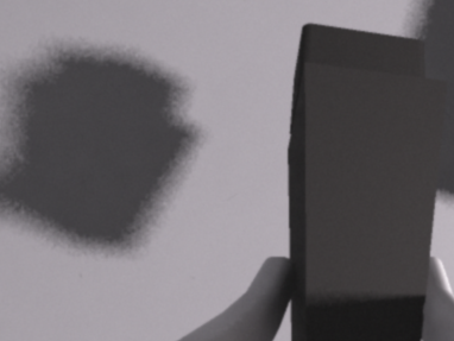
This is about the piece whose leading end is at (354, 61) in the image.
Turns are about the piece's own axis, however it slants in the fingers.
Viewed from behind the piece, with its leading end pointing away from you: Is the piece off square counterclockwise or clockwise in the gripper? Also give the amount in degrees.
Clockwise, 14°
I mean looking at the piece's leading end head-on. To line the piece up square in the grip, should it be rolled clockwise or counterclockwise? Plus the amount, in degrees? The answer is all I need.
Clockwise, 14°
